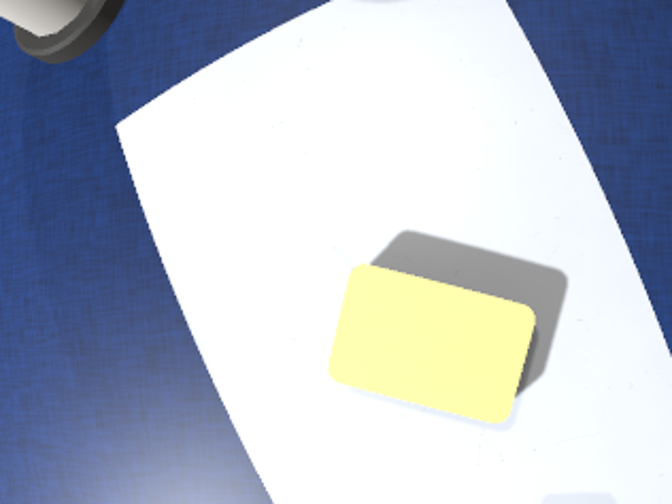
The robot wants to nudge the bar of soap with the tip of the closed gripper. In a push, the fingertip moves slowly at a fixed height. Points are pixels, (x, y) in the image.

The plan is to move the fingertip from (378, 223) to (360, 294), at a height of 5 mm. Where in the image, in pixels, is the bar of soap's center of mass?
(431, 341)

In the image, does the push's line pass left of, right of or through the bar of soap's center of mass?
Left of it

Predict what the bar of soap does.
It slides, and turns counterclockwise by about 20° (seen from above).
